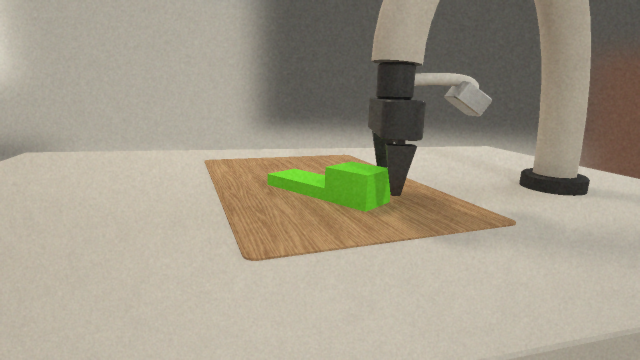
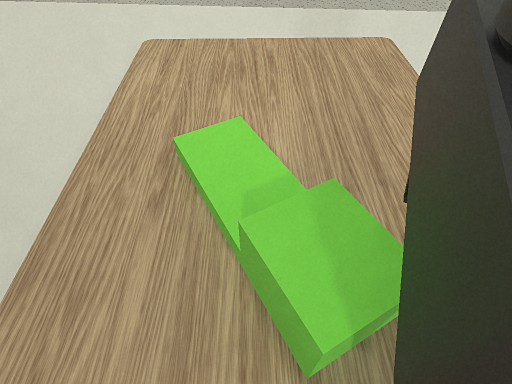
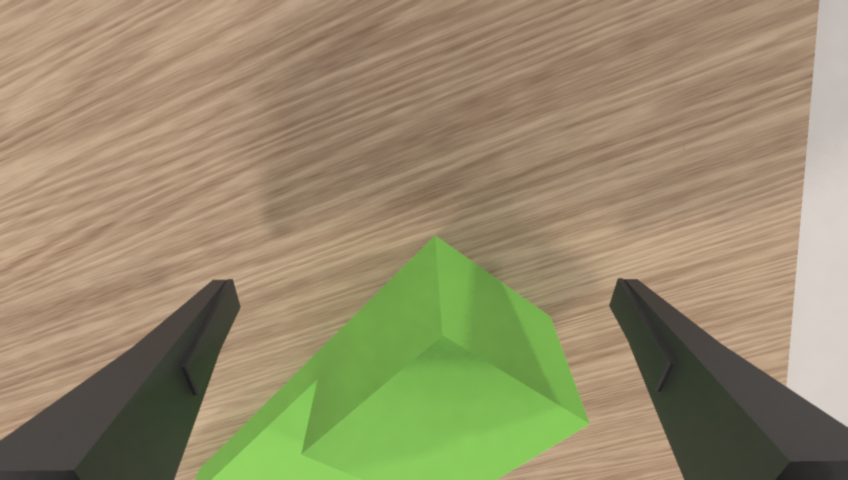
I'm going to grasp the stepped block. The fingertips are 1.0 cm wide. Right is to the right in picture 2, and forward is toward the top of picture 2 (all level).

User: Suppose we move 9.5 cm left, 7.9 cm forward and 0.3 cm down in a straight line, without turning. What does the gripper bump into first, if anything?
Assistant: The stepped block
